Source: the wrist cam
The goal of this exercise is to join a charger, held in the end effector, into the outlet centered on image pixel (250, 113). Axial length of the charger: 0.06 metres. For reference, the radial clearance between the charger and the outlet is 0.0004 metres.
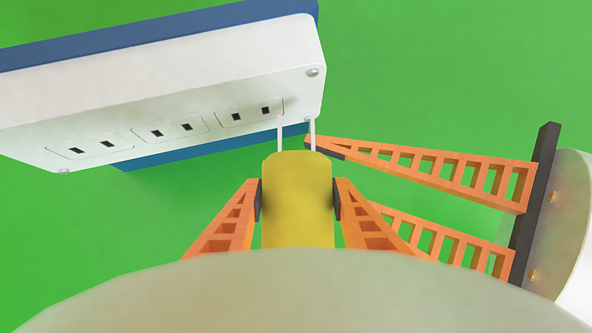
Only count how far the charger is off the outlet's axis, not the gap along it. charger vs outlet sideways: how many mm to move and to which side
17.7 mm, left

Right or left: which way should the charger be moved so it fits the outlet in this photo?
left

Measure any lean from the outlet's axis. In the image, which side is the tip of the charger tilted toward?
Right

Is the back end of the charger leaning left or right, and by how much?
Left, 12°

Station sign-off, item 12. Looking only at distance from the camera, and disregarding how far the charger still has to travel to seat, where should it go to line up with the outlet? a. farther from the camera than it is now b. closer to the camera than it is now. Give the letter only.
a

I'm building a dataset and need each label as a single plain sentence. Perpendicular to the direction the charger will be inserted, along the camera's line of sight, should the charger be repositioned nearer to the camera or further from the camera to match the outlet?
It should be repositioned further from the camera.

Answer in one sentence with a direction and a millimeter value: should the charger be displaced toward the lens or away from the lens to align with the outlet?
It should be displaced 10.4 mm away from the lens.
